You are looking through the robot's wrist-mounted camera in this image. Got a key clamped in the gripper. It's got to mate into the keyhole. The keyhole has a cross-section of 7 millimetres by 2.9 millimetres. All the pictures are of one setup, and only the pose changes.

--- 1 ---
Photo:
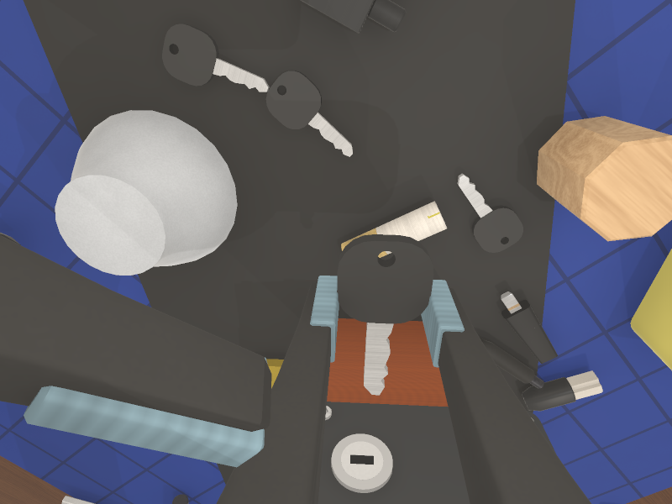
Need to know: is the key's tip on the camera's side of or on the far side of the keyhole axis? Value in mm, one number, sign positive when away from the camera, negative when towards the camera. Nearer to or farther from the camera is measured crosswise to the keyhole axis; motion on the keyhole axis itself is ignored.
0.4

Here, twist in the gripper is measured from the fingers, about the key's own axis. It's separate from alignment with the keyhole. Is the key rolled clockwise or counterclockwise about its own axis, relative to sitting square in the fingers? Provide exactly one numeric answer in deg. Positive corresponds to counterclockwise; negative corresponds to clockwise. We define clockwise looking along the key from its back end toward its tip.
0.0

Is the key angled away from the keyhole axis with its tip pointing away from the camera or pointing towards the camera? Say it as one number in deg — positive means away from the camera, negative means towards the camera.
-1.1
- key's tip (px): (375, 391)
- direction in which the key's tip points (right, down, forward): [-0.02, 0.90, 0.44]

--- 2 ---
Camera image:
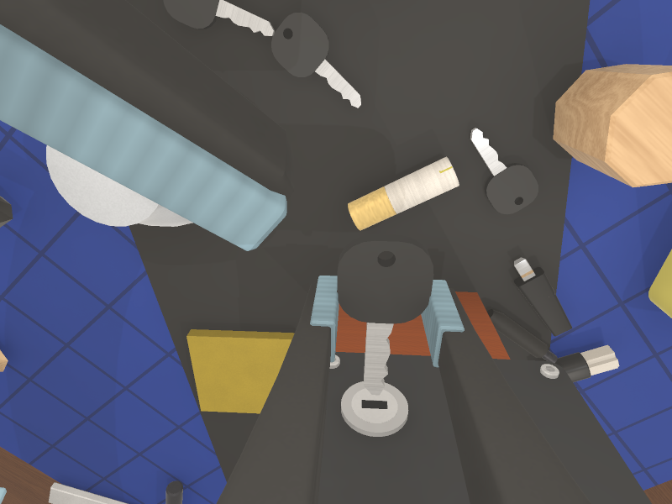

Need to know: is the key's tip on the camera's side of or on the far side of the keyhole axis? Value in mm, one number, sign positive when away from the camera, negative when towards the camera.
0.0

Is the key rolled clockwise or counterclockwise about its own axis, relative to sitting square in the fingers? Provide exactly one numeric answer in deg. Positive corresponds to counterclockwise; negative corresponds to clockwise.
0.0

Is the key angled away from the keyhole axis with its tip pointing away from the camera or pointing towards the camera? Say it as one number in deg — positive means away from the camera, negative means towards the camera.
0.0
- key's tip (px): (375, 391)
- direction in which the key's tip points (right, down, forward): [-0.02, 0.90, 0.44]

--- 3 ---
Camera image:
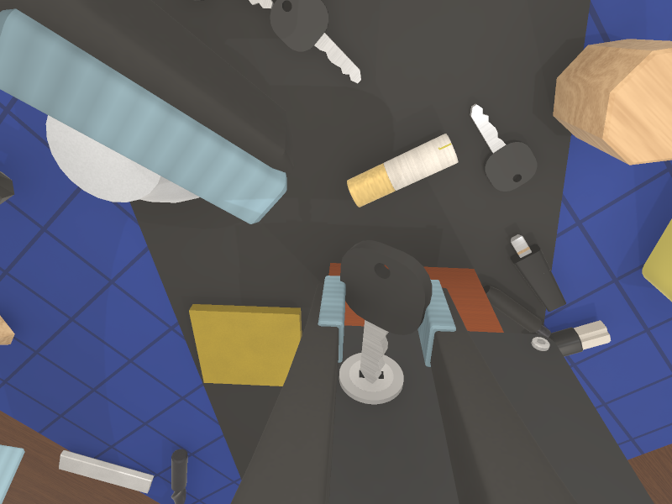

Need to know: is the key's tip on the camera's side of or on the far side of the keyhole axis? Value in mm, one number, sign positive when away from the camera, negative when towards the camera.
-2.0

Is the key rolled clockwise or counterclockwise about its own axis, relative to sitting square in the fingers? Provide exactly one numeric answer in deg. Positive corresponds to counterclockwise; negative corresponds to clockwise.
-31.9

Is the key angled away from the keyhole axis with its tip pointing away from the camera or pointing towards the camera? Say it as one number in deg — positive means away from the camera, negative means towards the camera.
8.0
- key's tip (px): (371, 378)
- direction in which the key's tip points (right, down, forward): [-0.03, 0.79, 0.61]

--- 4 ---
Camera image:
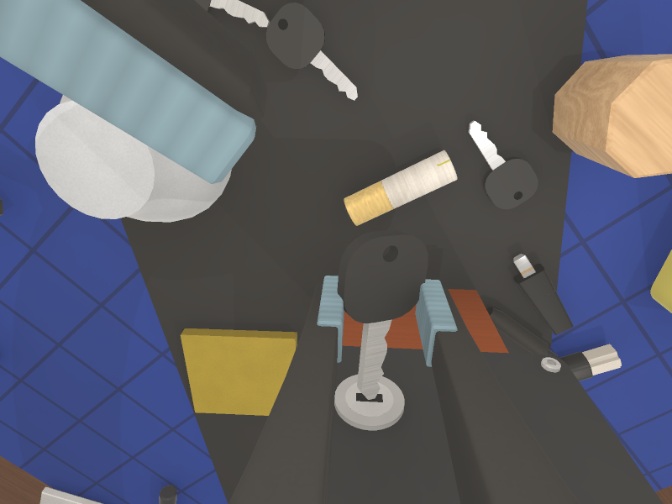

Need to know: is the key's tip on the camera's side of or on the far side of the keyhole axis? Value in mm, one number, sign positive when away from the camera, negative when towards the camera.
0.0

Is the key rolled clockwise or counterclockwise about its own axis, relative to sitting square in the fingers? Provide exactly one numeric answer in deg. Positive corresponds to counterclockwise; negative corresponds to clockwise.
26.5

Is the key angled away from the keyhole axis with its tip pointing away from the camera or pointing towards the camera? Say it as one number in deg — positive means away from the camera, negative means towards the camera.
-4.5
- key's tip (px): (369, 395)
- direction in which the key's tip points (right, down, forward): [-0.07, 0.93, 0.36]

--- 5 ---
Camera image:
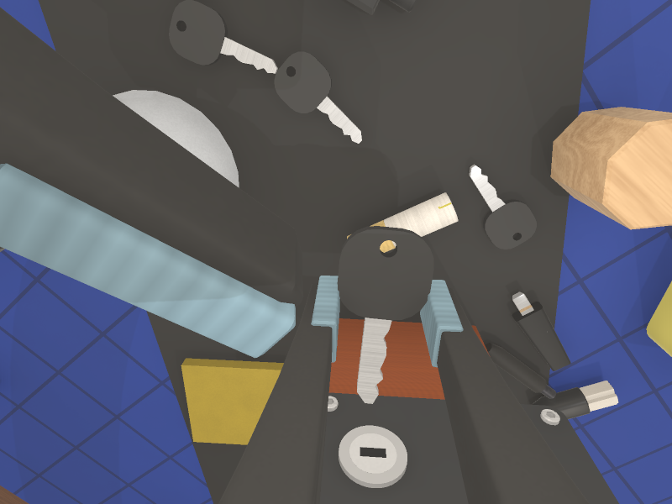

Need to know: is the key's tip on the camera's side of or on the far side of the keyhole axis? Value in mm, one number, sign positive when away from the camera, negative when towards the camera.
1.5

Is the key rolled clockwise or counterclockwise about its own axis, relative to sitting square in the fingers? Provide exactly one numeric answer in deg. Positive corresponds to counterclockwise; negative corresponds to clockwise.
0.4

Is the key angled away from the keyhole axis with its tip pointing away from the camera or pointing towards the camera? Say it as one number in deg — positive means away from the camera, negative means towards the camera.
-8.6
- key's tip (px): (368, 400)
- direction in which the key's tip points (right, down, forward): [-0.09, 0.96, 0.26]

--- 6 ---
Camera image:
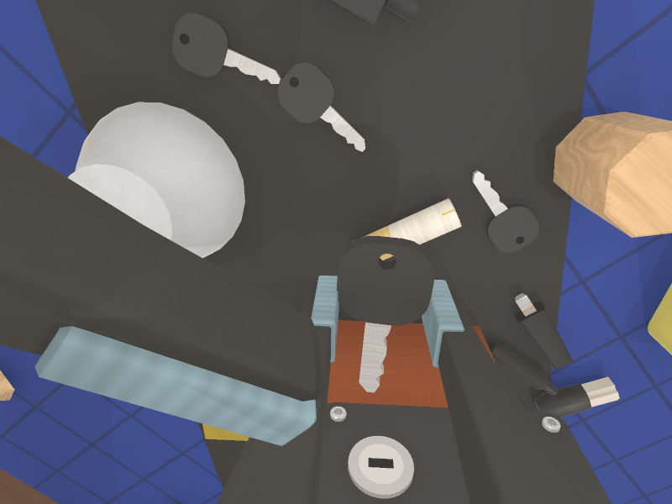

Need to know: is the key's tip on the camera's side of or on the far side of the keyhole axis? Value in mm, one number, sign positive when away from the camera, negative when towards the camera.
5.5

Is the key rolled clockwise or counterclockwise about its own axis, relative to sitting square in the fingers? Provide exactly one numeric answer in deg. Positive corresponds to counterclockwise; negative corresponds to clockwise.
-4.4

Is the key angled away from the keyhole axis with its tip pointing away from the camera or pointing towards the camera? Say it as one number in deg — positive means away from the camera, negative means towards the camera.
2.7
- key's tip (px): (370, 388)
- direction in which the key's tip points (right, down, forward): [-0.05, 0.88, 0.48]

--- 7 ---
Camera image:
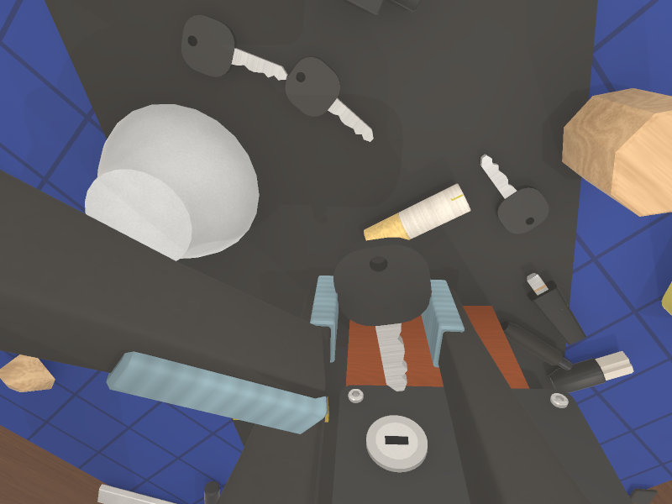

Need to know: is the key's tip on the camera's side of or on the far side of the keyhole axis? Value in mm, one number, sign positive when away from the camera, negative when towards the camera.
-1.5

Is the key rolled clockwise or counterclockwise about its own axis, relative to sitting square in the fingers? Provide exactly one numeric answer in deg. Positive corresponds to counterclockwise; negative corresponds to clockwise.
0.2

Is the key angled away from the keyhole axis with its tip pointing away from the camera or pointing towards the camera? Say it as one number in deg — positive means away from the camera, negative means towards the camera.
2.3
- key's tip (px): (399, 387)
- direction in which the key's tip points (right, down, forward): [0.19, 0.86, 0.48]

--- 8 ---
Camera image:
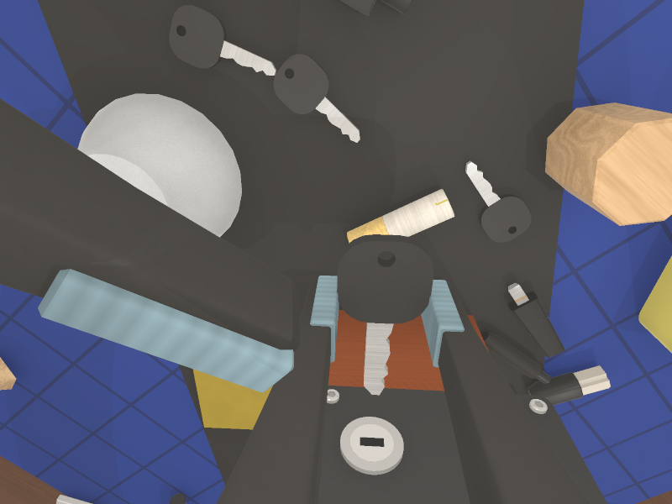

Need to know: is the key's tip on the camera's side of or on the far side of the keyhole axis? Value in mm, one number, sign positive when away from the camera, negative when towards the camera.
-0.1

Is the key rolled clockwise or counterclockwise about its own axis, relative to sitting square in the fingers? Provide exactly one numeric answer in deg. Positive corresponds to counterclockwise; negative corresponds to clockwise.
0.0

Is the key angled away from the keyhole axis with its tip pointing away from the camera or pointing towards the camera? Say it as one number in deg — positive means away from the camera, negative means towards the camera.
0.0
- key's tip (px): (375, 391)
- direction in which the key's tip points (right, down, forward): [-0.02, 0.90, 0.44]
